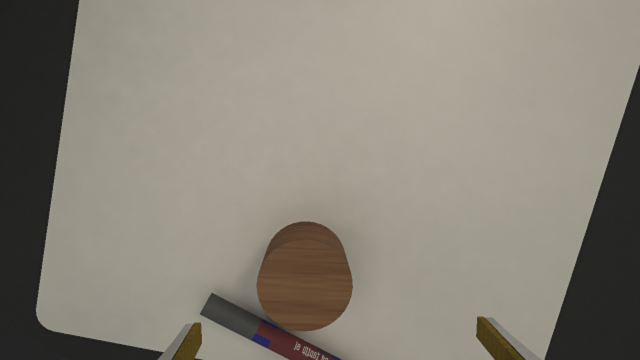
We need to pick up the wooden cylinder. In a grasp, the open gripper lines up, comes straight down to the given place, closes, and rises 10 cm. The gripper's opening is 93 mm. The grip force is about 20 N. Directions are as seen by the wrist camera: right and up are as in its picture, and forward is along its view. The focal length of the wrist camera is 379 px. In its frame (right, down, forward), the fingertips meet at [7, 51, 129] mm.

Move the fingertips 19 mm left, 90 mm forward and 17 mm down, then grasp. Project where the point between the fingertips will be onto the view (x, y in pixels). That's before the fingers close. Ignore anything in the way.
[299, 296]

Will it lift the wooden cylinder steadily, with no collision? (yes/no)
no

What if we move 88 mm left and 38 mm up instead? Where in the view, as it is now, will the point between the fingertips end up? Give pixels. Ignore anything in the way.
[79, 216]

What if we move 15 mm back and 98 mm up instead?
[343, 22]
